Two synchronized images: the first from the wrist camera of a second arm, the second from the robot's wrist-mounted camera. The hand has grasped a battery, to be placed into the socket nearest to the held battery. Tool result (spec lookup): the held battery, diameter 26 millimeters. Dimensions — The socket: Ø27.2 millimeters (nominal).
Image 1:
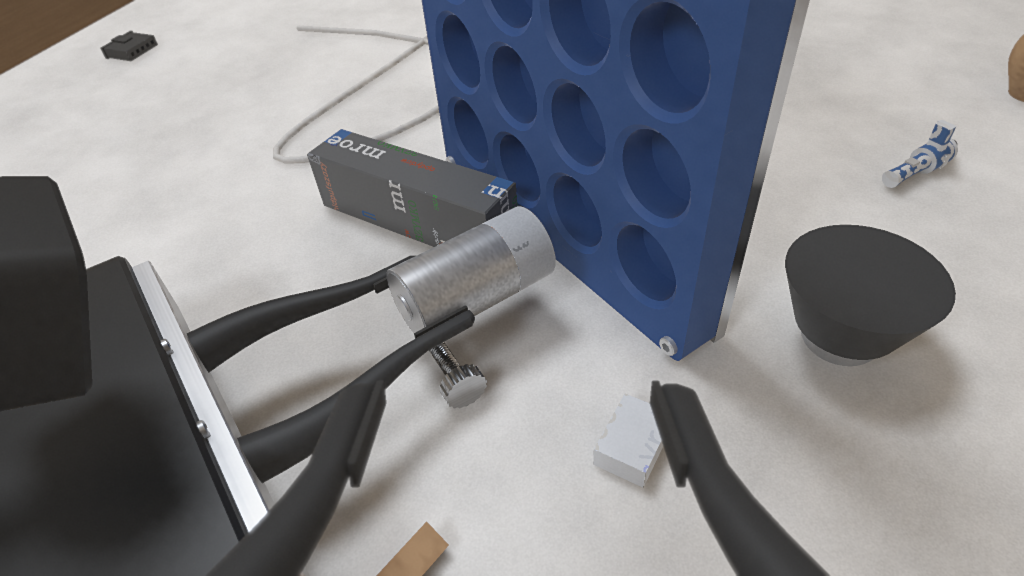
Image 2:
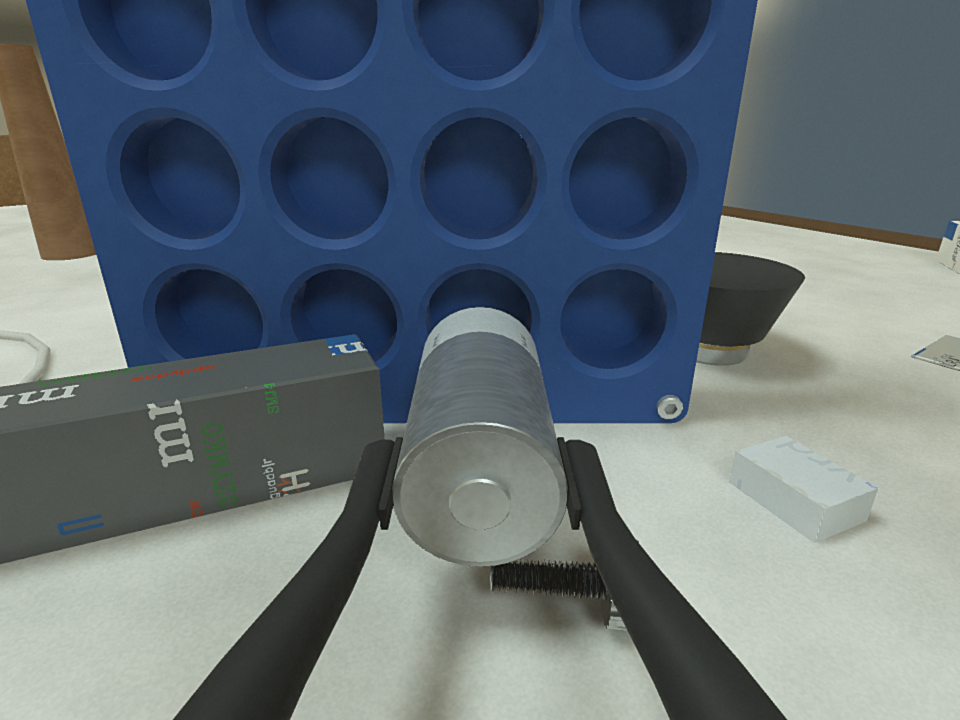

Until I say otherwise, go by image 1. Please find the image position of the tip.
(533, 240)
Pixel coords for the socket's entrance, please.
(572, 214)
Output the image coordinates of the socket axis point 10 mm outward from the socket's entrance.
(550, 225)
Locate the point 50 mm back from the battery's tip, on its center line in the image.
(406, 306)
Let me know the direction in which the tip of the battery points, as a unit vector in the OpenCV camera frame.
[0.81, -0.45, 0.38]
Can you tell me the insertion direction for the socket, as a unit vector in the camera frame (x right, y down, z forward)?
[0.81, -0.45, 0.38]
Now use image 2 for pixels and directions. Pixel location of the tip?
(479, 361)
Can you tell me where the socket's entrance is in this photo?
(478, 323)
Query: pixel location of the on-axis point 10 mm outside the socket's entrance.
(478, 338)
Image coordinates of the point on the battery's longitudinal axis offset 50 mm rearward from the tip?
(480, 500)
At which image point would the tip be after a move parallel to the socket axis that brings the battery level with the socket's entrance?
(479, 332)
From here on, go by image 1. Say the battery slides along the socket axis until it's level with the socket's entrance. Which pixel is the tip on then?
(573, 220)
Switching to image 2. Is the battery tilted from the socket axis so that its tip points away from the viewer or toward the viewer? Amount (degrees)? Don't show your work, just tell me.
0°
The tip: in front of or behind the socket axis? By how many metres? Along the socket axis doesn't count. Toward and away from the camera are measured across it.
behind, 0.002 m
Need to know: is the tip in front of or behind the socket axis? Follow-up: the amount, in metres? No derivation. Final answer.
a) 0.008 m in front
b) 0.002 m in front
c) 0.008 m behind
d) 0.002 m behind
d
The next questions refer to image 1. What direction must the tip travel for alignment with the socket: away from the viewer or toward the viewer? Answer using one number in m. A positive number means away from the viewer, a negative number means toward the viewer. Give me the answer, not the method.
-0.002
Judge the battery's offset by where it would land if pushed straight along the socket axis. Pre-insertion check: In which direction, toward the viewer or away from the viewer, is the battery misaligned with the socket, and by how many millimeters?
Away from the viewer, 2 mm
